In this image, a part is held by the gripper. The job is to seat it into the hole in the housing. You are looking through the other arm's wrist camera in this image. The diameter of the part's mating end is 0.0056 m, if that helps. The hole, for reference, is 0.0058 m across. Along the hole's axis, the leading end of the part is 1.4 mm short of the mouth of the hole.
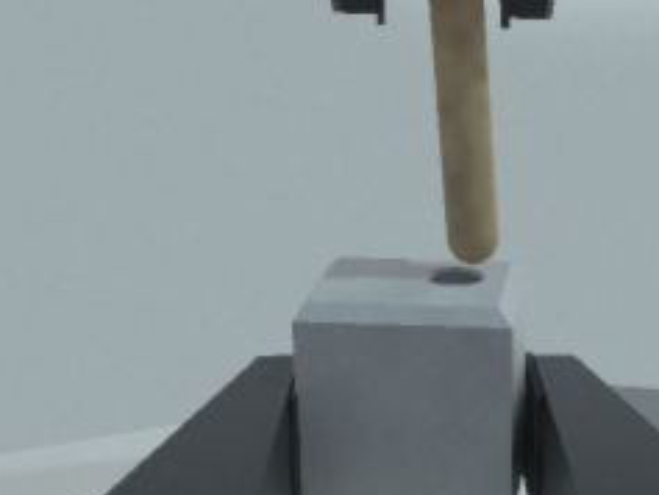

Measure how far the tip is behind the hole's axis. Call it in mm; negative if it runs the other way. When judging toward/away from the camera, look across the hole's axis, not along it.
0.5
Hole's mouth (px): (455, 276)
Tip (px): (474, 262)
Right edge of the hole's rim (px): (482, 276)
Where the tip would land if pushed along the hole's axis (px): (474, 274)
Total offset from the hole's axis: 2.2 mm
